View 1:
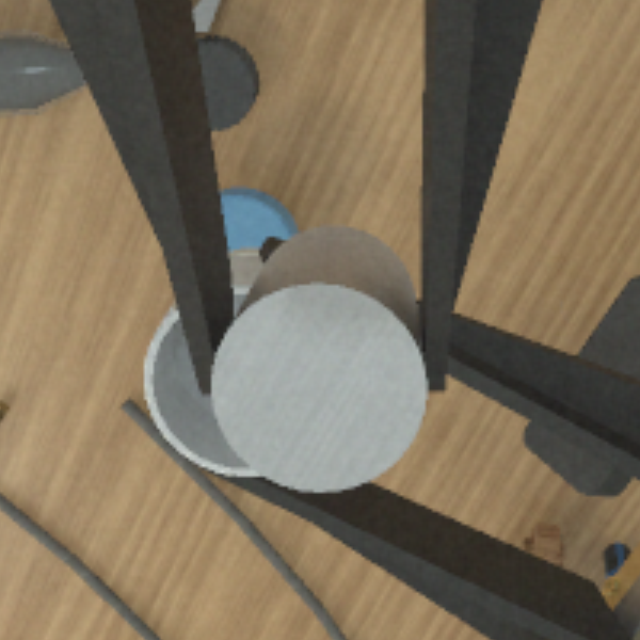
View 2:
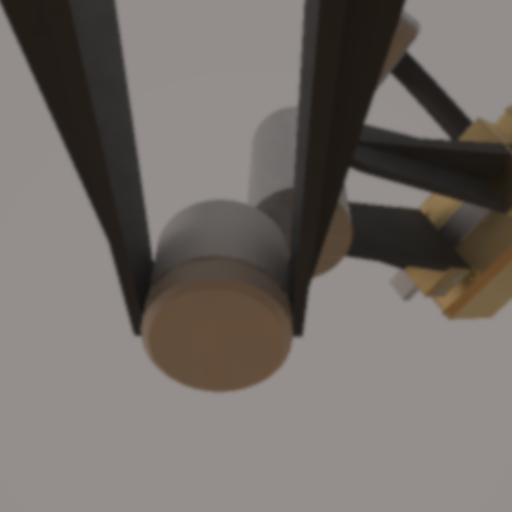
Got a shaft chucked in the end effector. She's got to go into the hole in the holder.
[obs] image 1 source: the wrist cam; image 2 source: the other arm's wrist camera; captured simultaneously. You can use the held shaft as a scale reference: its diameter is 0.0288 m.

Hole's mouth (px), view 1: x=244, y=384
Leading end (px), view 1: x=334, y=308
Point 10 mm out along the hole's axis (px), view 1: x=239, y=401
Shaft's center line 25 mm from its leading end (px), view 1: x=328, y=340
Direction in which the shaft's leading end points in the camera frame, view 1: [0.00, -0.31, 0.95]
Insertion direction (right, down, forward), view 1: [-0.02, -0.35, 0.94]
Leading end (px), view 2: x=298, y=235
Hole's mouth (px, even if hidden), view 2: x=222, y=256
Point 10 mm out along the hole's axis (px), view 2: x=223, y=236
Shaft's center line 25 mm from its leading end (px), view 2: x=296, y=192
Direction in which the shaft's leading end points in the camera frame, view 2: [-0.03, 0.64, -0.77]
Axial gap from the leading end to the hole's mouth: 1 mm
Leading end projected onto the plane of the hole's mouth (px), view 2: x=298, y=237
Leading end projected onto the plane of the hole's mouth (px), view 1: x=334, y=307
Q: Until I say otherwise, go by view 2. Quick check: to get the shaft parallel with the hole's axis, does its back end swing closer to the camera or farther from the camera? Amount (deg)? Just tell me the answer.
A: 2 deg closer
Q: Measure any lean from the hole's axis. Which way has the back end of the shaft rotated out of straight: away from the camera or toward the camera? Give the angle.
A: Away from the camera, 2°
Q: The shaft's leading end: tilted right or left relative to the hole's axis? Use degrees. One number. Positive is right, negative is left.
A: -1
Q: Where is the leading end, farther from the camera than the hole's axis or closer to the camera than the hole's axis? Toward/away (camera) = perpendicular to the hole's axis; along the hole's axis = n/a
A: Closer
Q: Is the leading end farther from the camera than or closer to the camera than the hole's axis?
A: Closer
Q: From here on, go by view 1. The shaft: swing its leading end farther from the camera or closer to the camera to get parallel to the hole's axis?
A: Closer
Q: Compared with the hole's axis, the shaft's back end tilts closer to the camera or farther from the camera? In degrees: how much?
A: 2 deg closer
